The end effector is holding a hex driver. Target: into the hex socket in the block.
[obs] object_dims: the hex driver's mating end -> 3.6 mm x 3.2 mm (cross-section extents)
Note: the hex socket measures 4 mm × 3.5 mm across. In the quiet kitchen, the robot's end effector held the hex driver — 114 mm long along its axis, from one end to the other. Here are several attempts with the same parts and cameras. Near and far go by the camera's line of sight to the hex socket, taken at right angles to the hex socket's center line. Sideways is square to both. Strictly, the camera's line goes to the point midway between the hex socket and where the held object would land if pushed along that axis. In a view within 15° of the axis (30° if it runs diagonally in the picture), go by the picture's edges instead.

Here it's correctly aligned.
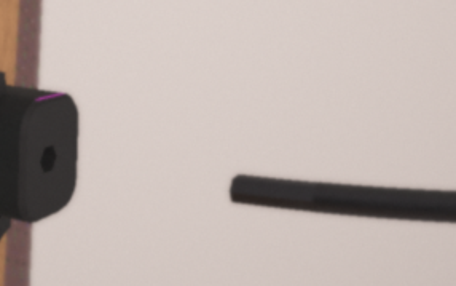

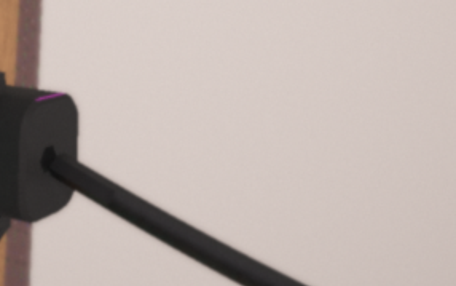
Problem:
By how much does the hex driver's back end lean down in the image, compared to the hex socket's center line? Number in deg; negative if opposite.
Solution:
19
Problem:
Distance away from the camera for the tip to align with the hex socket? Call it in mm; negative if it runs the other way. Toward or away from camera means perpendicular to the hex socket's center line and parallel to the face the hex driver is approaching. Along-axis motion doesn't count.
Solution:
-1

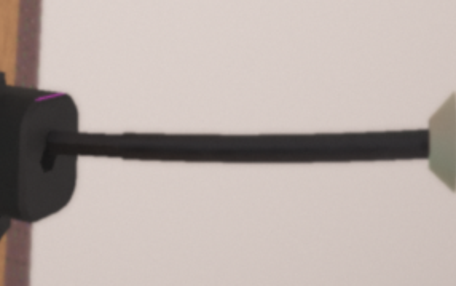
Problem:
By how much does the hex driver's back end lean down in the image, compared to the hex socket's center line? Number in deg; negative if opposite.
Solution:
-6
